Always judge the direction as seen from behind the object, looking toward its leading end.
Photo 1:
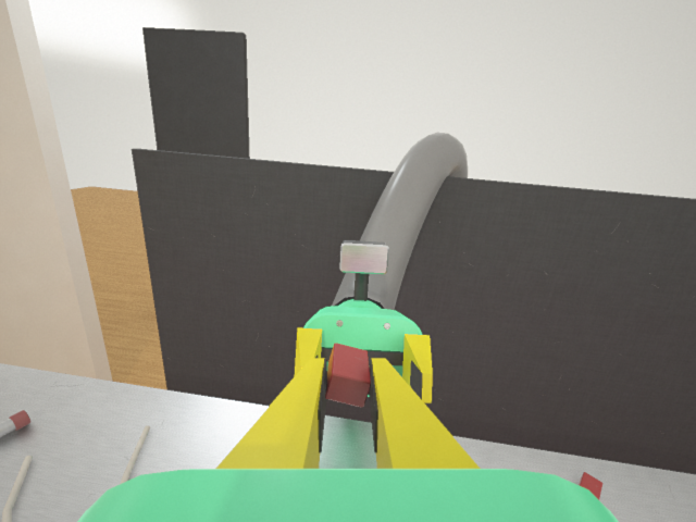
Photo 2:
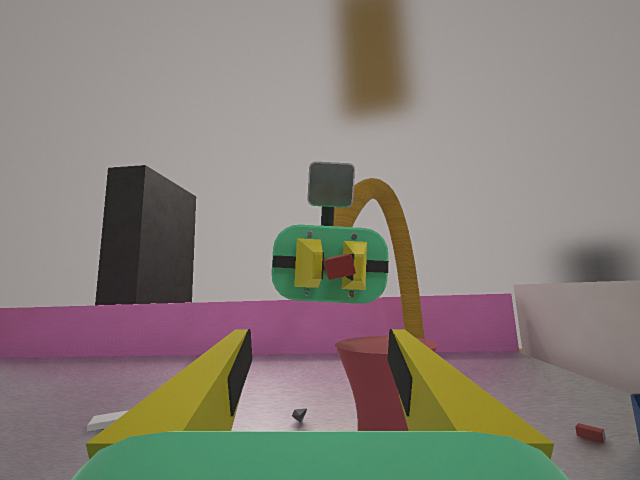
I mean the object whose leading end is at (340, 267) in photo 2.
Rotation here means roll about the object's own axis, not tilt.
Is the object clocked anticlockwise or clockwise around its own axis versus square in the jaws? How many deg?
clockwise, 16°
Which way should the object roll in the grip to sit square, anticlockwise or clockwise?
anticlockwise
